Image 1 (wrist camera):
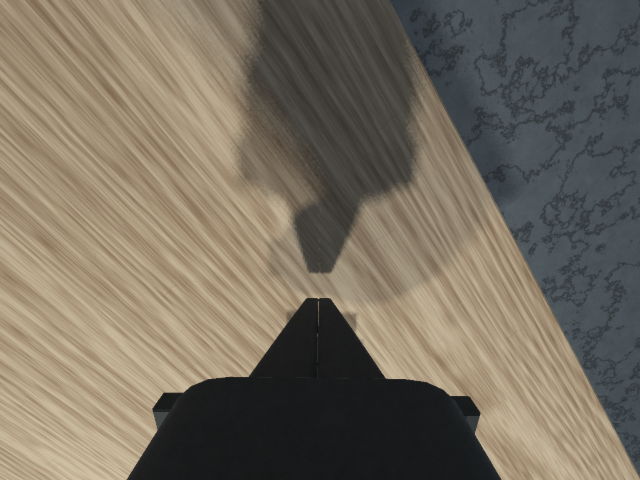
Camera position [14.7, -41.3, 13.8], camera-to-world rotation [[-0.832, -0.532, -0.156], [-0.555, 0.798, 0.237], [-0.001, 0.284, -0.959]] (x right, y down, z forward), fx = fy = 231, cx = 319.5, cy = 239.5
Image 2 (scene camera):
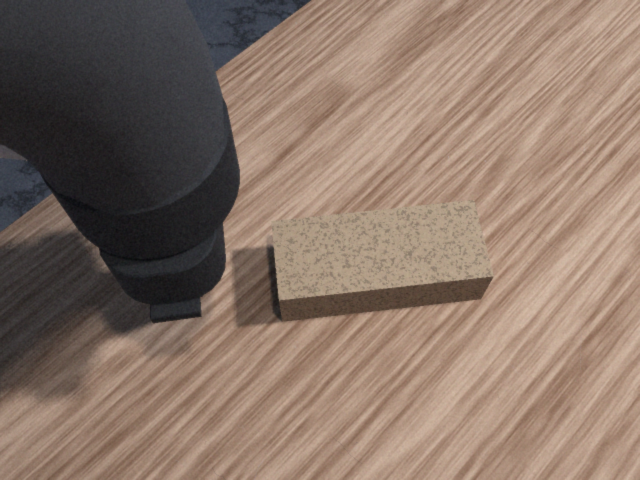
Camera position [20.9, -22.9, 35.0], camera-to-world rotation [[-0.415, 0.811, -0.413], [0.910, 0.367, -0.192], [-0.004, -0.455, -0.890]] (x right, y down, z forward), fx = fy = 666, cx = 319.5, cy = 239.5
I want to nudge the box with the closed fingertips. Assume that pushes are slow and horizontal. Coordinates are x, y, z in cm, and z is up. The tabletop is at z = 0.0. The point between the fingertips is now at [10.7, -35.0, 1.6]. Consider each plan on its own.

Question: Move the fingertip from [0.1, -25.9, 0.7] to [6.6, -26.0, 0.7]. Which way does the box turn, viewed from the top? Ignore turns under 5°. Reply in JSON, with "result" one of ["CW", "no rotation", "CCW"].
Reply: {"result": "CW"}

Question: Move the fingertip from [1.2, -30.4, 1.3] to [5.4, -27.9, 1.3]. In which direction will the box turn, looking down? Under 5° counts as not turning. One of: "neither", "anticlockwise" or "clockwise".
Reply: anticlockwise

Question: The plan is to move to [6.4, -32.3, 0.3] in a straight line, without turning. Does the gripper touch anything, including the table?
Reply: Yes
